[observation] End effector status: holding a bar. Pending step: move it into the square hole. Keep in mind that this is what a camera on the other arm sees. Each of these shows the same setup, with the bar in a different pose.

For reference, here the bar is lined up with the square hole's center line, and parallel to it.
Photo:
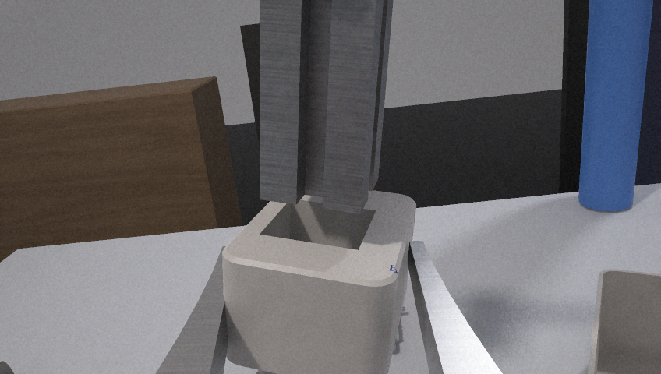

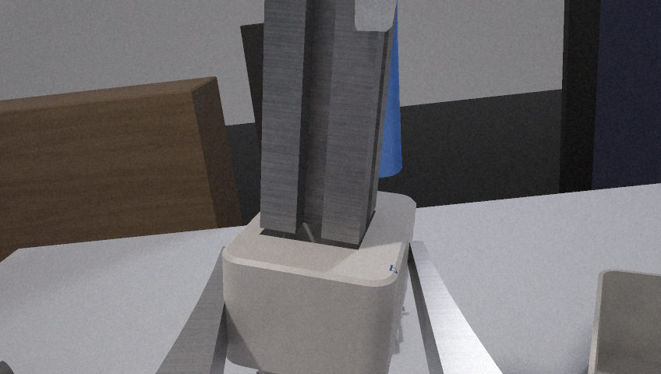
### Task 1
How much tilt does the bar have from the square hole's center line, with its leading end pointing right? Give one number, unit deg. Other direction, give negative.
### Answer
-1
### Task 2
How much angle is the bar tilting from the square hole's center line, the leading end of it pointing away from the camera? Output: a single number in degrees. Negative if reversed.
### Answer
0
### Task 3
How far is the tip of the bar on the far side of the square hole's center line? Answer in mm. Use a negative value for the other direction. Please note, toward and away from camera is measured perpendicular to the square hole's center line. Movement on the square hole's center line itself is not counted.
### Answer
0.1
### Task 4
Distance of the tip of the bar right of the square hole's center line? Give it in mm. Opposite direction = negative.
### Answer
0.0
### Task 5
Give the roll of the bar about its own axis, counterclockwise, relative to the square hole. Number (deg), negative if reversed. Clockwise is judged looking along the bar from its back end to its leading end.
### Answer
0
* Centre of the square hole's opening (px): (321, 221)
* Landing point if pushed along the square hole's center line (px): (321, 221)

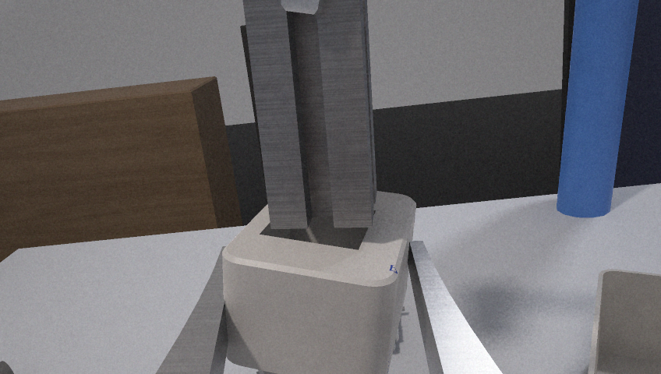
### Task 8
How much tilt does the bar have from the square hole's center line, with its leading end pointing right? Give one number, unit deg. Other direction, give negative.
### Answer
7
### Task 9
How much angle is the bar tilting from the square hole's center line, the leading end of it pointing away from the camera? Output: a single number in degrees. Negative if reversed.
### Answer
-2
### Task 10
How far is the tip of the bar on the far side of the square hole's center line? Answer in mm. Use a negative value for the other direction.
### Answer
1.2
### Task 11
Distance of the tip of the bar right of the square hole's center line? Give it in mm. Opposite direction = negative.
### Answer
1.8
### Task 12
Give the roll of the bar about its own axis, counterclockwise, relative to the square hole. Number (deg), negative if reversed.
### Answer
7
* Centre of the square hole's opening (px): (321, 221)
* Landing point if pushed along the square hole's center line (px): (327, 220)

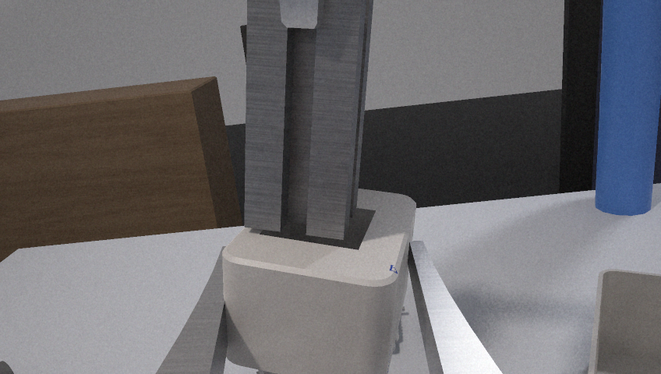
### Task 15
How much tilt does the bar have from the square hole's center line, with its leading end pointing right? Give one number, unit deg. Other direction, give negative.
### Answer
-1
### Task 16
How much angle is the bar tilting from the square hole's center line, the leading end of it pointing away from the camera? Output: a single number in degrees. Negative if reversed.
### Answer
-3
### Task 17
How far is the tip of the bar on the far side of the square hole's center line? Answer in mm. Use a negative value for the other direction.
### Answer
1.4
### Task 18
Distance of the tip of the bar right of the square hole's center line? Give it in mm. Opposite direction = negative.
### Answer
-5.5
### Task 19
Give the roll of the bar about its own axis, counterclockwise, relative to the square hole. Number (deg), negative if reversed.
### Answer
4
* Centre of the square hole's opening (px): (321, 221)
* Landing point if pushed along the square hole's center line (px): (304, 219)

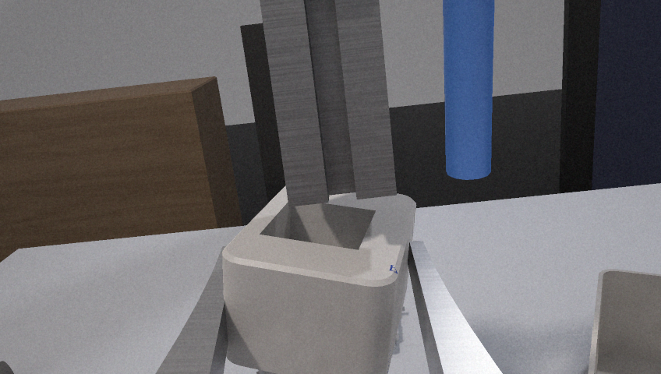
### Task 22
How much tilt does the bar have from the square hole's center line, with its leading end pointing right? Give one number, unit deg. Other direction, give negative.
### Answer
10
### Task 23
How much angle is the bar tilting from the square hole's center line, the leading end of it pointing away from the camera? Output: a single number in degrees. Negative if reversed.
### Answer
-8
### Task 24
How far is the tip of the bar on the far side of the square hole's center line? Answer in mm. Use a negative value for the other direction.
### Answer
-4.2
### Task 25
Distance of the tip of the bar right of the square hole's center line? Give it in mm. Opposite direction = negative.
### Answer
6.1
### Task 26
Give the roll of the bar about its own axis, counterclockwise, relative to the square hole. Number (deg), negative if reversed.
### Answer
13
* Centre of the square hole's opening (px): (321, 221)
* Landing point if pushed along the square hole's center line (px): (340, 228)

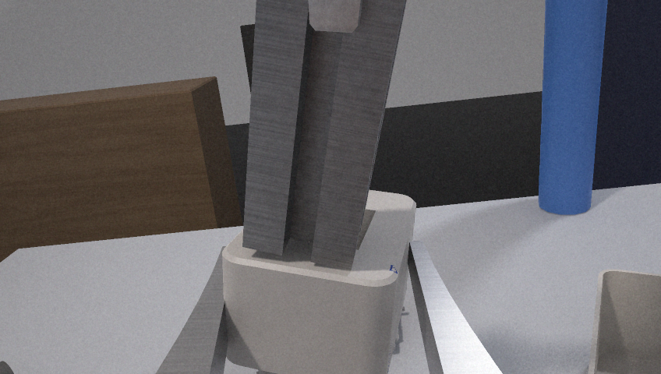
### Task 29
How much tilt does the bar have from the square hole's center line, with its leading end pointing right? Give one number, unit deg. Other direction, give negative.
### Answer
-5
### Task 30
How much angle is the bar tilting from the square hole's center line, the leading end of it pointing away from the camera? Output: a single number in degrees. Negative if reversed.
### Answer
10
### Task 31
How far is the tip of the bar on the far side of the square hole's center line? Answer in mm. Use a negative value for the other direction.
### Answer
-13.9
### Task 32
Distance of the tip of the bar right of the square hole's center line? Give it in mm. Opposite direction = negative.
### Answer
-3.9
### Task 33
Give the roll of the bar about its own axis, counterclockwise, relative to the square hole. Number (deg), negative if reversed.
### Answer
5
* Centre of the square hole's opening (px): (321, 221)
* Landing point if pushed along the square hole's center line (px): (307, 240)

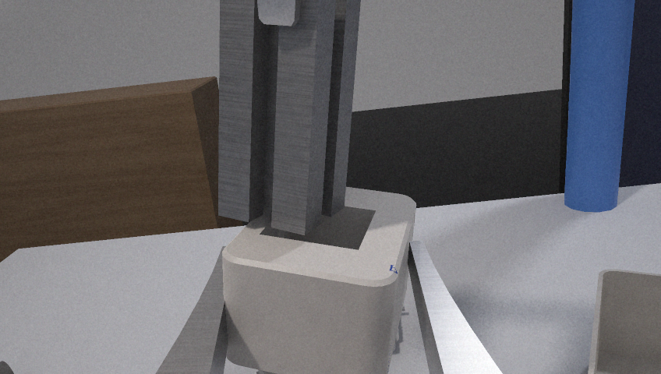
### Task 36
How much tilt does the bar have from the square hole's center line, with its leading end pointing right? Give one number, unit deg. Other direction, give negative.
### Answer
-1
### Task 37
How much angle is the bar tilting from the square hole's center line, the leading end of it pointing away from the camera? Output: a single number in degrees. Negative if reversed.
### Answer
-4
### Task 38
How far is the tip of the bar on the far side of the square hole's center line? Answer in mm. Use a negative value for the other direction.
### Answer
4.0
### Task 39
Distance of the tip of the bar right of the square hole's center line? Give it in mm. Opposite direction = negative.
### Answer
-12.1
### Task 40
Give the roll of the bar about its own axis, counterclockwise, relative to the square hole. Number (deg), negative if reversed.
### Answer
-10
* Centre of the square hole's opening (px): (321, 221)
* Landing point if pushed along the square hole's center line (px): (283, 215)

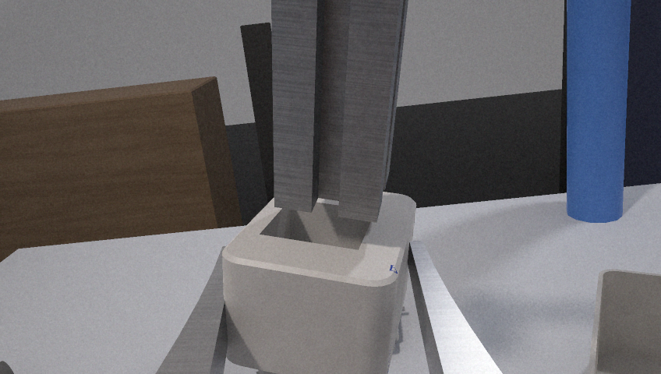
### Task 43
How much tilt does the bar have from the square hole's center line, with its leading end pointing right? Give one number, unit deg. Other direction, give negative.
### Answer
0
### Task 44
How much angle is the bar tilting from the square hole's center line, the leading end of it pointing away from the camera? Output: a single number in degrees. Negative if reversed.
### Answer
10
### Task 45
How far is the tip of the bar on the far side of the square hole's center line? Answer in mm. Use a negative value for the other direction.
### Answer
-1.0
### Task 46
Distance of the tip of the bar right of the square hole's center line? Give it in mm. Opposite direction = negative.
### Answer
3.9
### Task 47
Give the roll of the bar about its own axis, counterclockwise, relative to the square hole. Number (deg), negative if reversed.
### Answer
2
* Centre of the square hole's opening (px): (321, 221)
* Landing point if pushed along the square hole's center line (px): (333, 223)
